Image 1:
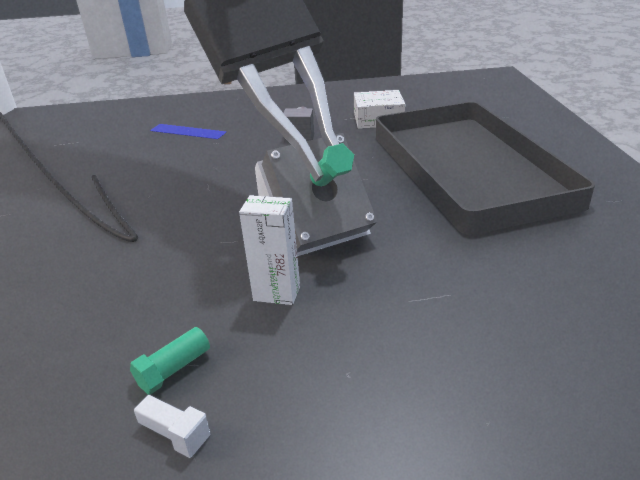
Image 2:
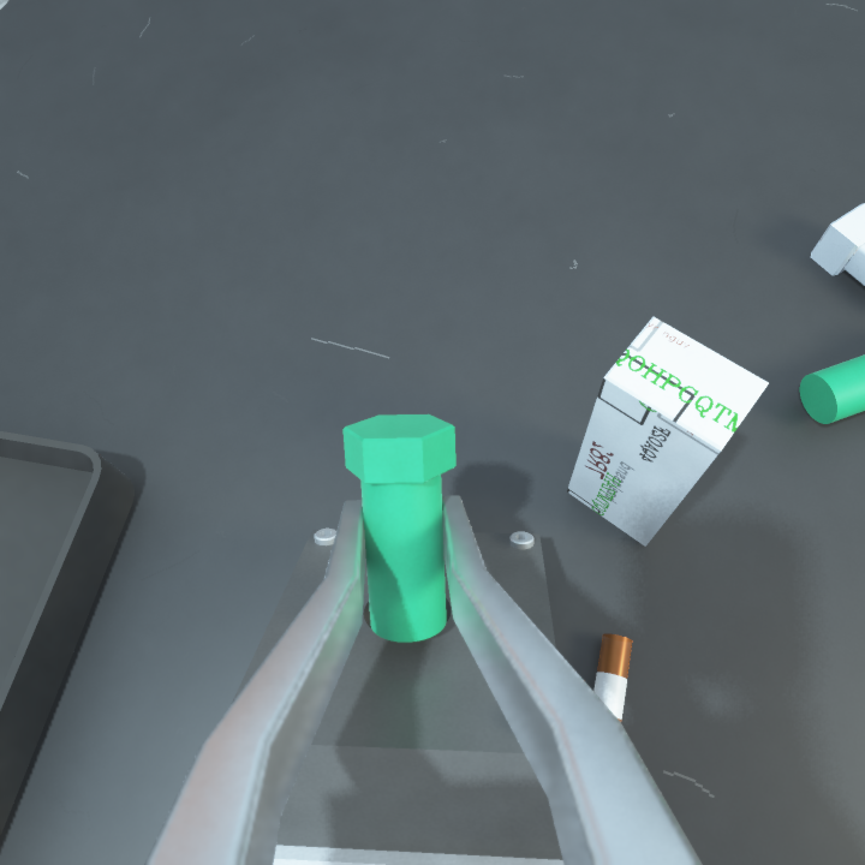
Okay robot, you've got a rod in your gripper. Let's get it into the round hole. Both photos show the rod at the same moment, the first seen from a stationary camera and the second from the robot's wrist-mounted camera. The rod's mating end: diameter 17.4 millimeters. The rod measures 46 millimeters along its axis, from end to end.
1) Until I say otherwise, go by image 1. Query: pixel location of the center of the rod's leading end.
(320, 175)
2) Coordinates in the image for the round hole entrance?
(324, 188)
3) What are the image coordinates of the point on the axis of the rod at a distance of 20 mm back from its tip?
(328, 168)
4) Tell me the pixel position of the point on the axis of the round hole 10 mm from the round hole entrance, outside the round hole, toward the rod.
(328, 184)
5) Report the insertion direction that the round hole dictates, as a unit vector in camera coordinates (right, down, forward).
[-0.26, 0.26, 0.93]
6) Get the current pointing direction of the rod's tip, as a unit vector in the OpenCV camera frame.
[-0.32, 0.16, 0.93]
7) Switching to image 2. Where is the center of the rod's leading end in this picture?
(408, 621)
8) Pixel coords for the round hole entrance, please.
(407, 610)
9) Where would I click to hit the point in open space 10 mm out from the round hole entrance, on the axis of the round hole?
(406, 575)
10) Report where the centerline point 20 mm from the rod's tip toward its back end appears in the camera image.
(404, 540)
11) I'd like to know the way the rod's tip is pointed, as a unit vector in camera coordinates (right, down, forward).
[0.04, 0.96, 0.26]
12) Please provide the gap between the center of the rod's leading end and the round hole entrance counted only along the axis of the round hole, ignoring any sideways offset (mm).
4
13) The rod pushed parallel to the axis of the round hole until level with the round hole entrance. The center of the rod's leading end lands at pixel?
(409, 637)
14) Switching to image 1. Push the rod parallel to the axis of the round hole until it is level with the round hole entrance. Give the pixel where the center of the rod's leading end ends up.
(318, 177)
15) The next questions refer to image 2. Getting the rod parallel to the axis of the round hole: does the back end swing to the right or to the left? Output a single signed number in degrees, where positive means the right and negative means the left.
1
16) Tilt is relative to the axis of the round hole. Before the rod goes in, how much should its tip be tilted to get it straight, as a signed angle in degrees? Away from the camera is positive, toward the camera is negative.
+7°
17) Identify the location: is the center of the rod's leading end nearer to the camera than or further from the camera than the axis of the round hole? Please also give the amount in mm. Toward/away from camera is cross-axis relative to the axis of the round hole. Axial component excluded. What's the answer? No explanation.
10 mm nearer
